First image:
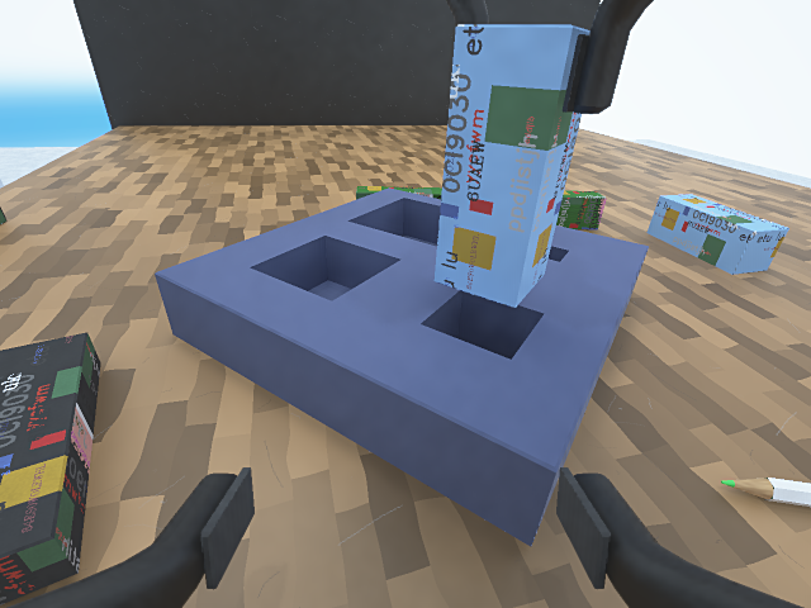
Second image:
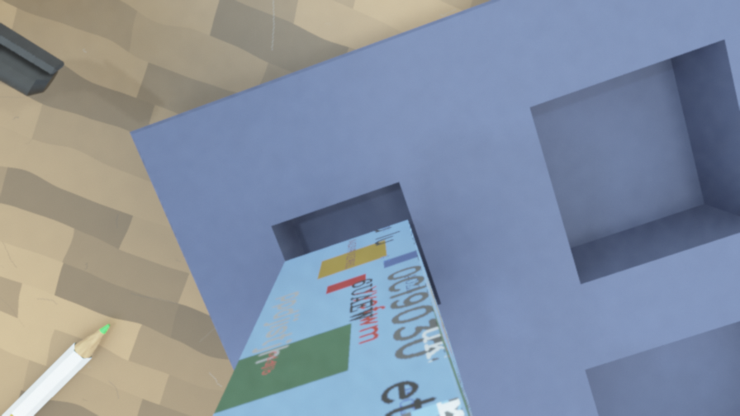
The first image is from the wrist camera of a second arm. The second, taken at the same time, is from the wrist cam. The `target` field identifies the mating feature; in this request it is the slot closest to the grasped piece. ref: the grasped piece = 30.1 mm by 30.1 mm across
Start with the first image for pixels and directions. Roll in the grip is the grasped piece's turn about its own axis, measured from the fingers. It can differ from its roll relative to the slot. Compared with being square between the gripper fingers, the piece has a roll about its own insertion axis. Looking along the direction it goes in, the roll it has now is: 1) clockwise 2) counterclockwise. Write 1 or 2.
2
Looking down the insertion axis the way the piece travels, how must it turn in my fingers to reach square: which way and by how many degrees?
Clockwise, 19.3 degrees
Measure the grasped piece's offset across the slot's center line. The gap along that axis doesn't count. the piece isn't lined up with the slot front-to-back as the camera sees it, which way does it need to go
forward, toward the camera
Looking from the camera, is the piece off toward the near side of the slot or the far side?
Far side
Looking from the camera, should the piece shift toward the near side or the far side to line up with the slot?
Near side
